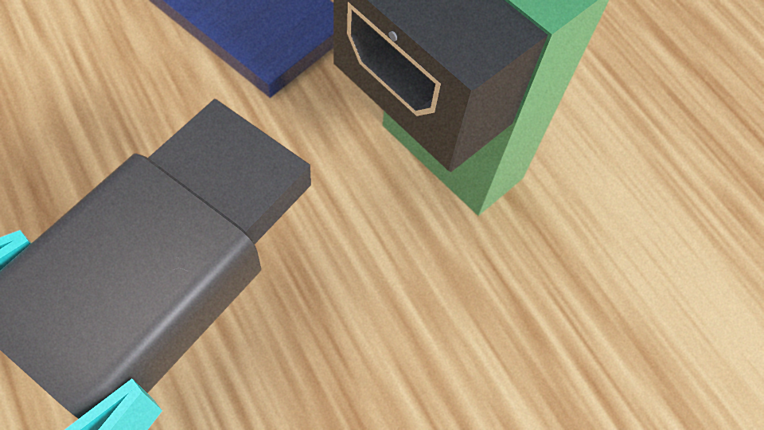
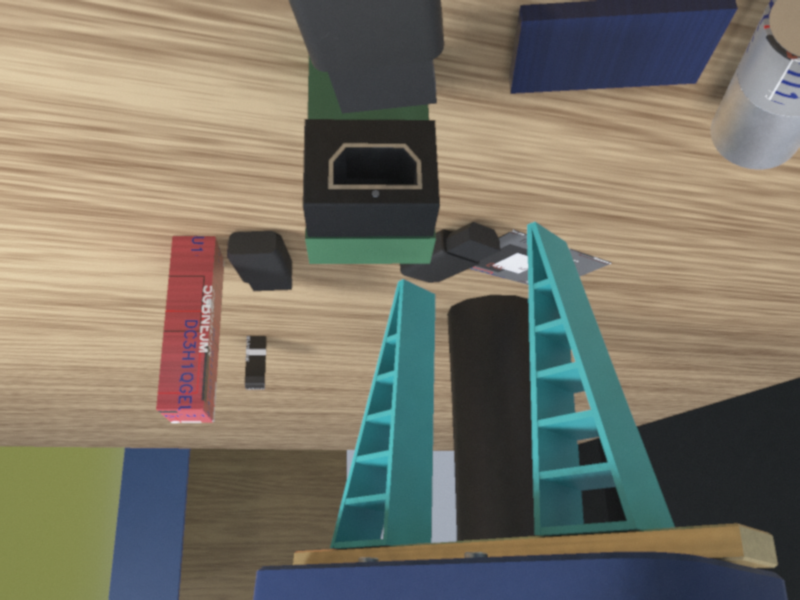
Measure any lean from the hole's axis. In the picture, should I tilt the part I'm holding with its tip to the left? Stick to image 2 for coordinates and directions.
Yes
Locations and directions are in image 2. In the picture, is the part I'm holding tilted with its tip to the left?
No
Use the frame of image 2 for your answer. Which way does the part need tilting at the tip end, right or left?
Left
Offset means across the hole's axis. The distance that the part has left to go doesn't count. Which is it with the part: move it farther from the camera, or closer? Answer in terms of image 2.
Move it closer to the camera, 3.8 mm.
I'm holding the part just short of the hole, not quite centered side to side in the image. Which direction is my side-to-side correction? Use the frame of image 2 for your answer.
Leftward.
